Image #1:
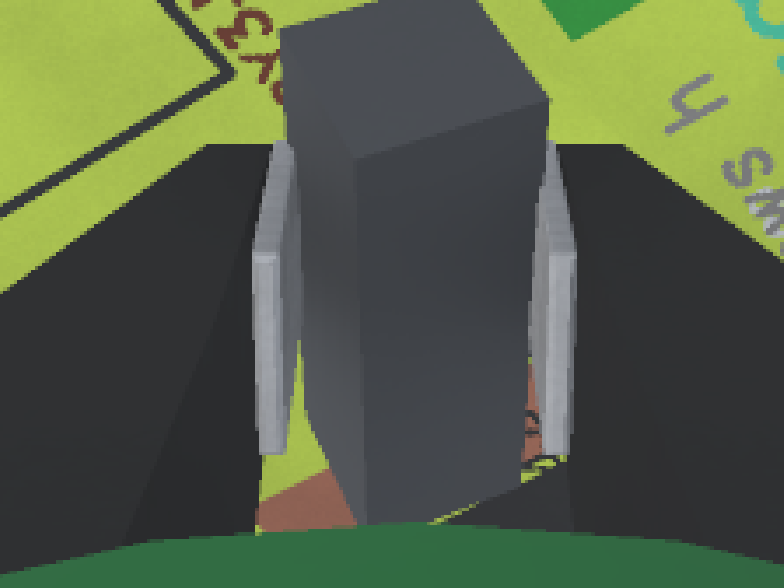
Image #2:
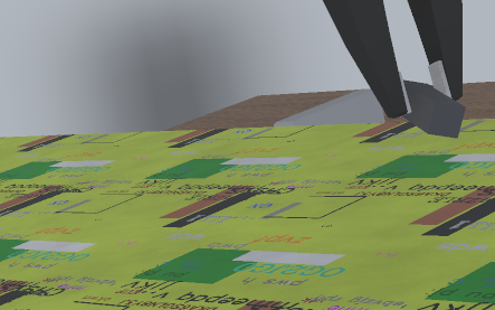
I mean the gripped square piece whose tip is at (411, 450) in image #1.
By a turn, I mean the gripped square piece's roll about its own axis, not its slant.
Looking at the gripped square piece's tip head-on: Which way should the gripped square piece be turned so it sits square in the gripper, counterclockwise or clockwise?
Counterclockwise
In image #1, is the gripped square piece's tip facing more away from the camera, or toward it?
Away
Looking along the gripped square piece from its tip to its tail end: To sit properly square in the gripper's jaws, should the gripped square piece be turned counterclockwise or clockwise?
Counterclockwise
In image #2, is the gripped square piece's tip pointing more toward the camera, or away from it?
Toward
